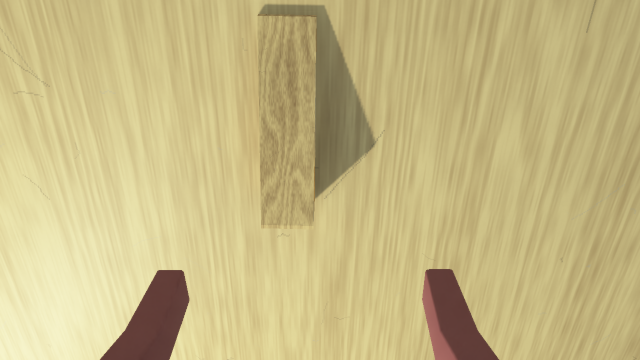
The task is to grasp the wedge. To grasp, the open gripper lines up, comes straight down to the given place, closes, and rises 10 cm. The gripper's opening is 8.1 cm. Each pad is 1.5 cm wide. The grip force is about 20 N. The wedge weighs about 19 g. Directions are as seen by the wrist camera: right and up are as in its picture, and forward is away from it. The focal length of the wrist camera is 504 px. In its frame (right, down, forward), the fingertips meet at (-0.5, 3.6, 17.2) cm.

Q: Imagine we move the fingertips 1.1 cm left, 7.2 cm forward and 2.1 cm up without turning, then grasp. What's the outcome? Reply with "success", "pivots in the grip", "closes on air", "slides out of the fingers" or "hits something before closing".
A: success

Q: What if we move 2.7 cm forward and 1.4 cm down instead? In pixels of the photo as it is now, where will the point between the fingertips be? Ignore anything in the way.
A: (306, 306)

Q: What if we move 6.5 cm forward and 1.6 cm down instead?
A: (308, 290)
